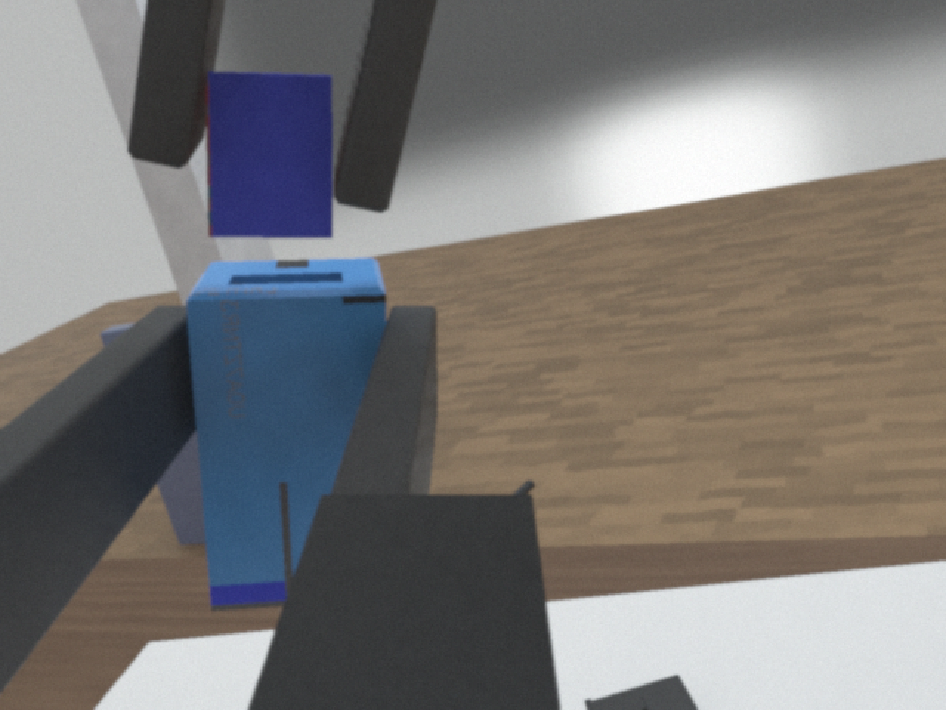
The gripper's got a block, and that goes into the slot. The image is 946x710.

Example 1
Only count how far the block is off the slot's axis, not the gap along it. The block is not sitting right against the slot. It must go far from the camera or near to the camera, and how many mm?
Far from the camera, by 16.3 mm.
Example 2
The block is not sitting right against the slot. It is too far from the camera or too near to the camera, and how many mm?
Too near to the camera, by 16.3 mm.
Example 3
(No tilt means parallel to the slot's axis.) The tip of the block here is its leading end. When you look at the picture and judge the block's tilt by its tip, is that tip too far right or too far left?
The tip is too far left.
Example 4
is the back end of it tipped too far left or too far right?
right
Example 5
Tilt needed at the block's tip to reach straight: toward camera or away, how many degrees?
Away, 8°
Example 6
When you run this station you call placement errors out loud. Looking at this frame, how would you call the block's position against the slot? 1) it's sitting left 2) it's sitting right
1
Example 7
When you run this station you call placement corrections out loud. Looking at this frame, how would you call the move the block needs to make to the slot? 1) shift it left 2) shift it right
2
